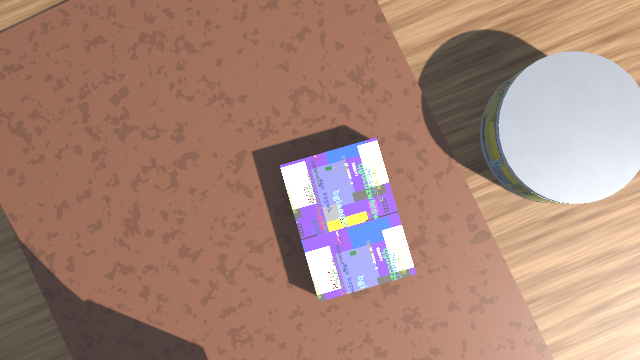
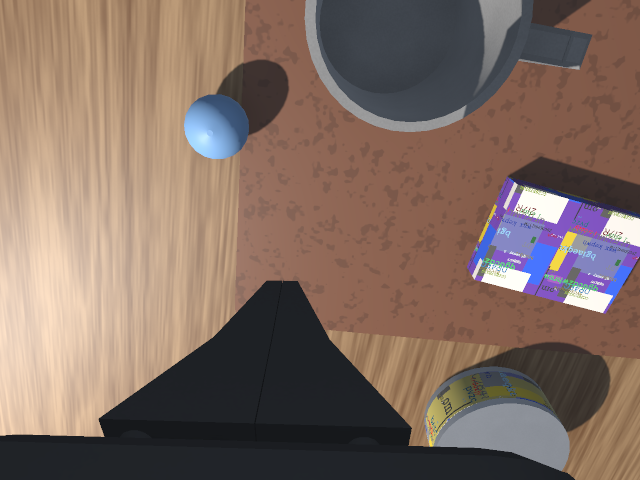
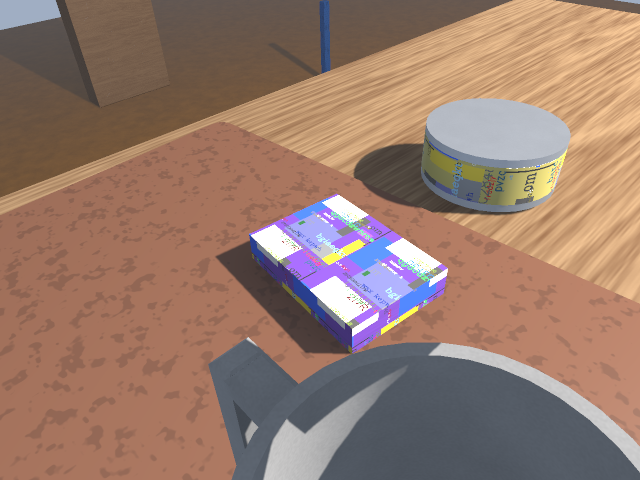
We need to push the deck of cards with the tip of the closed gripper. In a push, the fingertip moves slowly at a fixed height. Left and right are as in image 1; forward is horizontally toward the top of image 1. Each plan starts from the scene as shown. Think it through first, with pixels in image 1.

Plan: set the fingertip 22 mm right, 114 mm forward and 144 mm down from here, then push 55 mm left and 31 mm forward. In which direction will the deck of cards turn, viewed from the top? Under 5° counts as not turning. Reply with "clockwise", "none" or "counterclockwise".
Center of mass: [347, 218]
Path: [444, 275] to [352, 223]
Looking along the push, its line passes 1 mm left of the center of mass.
The fingertip meets that side 46° from head-on, so it slides along it, and the force ends up left of the center of mass.
That turns it clockwise.
Answer: clockwise

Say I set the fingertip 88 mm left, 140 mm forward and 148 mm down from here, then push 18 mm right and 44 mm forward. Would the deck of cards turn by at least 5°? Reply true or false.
Center of mass: [347, 218]
Path: [260, 231] to [290, 159]
Looking along the push, its line passes 45 mm left of the center of mass.
Pushing on the left turns it clockwise.
Answer: true

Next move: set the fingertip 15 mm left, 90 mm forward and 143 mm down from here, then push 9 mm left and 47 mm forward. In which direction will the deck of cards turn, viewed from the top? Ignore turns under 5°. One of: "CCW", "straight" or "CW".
Center of mass: [347, 218]
Path: [382, 316] to [366, 237]
Looking along the push, its line passes 9 mm right of the center of mass.
Pushing on the right turns it counterclockwise.
Answer: CCW

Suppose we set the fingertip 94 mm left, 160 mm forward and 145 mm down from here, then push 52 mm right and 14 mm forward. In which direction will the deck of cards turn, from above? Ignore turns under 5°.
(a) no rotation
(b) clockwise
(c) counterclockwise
Center of mass: [347, 218]
Path: [251, 198] to [337, 174]
Looking along the push, its line passes 27 mm left of the center of mass.
Pushing on the left turns it clockwise.
Answer: b

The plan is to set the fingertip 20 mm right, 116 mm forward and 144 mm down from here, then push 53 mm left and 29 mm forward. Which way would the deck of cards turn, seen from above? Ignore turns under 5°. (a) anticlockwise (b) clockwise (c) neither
Center of mass: [347, 218]
Path: [440, 272] to [352, 223]
Looking along the push, its line passes 1 mm left of the center of mass.
The fingertip meets that side 45° from head-on, so it slides along it, and the force ends up left of the center of mass.
That turns it clockwise.
Answer: b

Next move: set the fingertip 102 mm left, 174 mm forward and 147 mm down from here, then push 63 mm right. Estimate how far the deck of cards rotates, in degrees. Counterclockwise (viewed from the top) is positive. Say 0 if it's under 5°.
Center of mass: [347, 218]
Path: [238, 175] to [342, 175]
Looking along the push, its line passes 26 mm left of the center of mass.
Pushing on the left turns it clockwise.
Answer: -42

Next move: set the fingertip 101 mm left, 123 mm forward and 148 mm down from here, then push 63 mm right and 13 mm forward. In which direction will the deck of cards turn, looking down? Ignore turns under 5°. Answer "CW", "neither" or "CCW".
Center of mass: [347, 218]
Path: [239, 260] to [343, 238]
Looking along the push, its line passes 12 mm right of the center of mass.
Pushing on the right turns it counterclockwise.
Answer: CCW
